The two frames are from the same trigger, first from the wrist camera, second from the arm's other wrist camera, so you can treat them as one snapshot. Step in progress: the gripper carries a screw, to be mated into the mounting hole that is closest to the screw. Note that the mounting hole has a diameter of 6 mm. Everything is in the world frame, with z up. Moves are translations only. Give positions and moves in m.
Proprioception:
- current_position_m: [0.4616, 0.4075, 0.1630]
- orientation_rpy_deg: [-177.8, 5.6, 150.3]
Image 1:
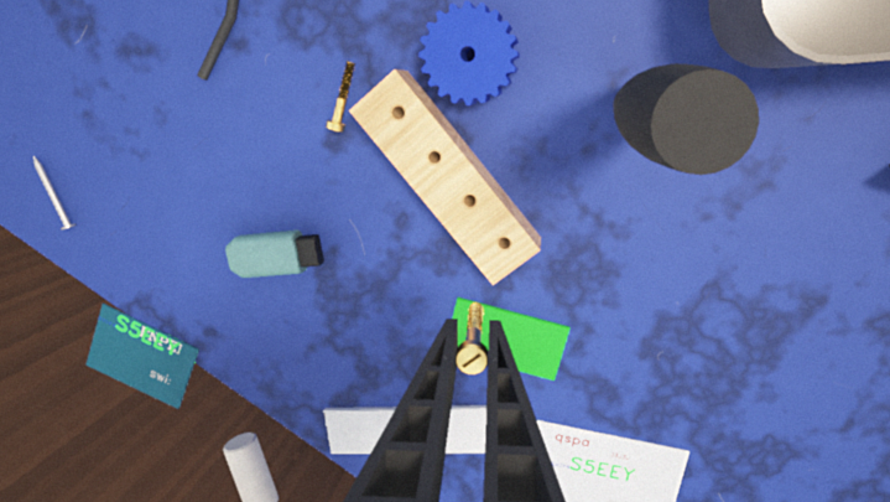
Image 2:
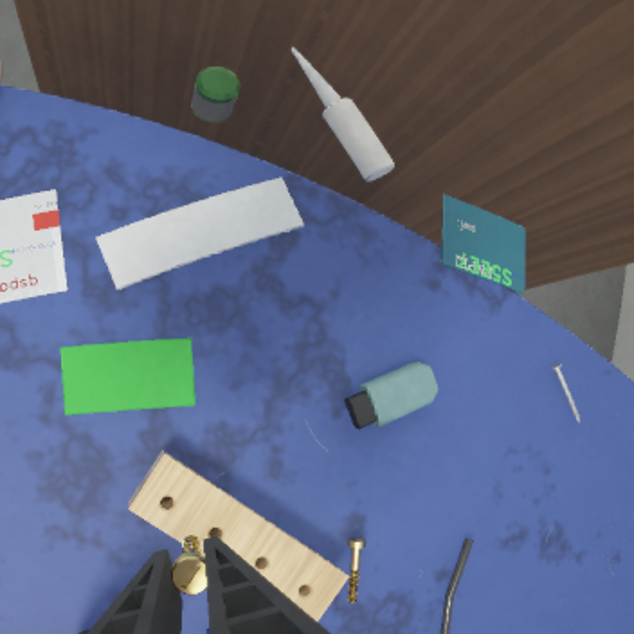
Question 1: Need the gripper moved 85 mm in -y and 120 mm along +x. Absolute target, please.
[0.5816, 0.3225, 0.1630]
